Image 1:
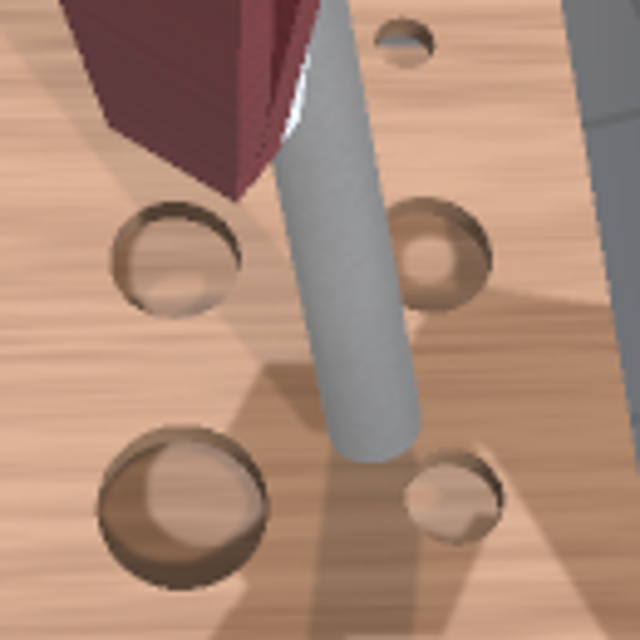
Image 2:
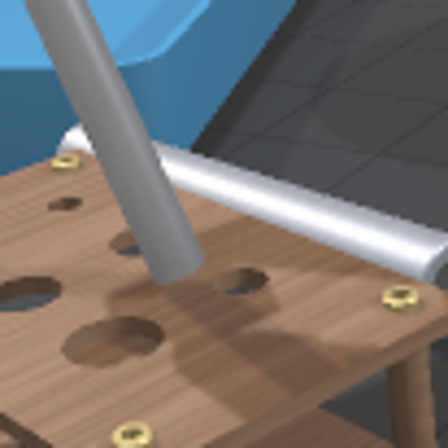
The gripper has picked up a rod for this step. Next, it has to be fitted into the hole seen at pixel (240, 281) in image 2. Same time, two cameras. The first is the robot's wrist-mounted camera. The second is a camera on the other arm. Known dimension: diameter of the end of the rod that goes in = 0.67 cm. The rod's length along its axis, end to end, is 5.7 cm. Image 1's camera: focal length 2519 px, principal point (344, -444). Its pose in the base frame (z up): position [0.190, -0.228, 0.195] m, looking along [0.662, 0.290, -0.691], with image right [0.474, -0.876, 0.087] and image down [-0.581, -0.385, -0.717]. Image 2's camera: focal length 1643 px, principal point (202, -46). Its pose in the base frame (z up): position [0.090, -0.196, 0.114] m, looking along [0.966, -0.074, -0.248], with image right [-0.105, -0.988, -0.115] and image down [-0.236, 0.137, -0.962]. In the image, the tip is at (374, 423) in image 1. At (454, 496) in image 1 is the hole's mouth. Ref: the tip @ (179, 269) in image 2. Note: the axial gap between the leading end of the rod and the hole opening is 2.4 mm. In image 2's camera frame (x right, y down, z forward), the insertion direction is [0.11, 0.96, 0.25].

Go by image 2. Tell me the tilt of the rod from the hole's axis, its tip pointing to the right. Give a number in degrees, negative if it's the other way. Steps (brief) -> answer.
Tip at (179, 269)
30 mm back along its center line: (76, 46)
If it were straight, that would be at (149, 30)
The difference has a component of 75.4 px to the left
At about 8.6 px/mm, that's 75.4 / 8.6 = 8.8 mm
Its upper end leans asin(8.8 / 30) = 17° that way, so its tip points to the right
Answer: 17
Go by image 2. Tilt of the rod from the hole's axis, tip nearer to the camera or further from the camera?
nearer
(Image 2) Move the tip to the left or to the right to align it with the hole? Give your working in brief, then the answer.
Tip at (179, 269), hole at (240, 281)
Gap along the axis ≈ 2.4 mm
Pushed straight in, it lands at (182, 287)
Its miss has a component of 58.5 px to the left
Scale that way ≈ 8.29 px/mm
Offset = 58.5 / 8.29 = 7.1 mm
Answer: right
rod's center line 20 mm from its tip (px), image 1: (336, 223)
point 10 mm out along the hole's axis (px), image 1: (472, 428)
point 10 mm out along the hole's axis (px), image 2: (231, 203)
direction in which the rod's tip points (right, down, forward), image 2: [0.40, 0.90, 0.18]
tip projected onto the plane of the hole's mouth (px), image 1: (371, 439)
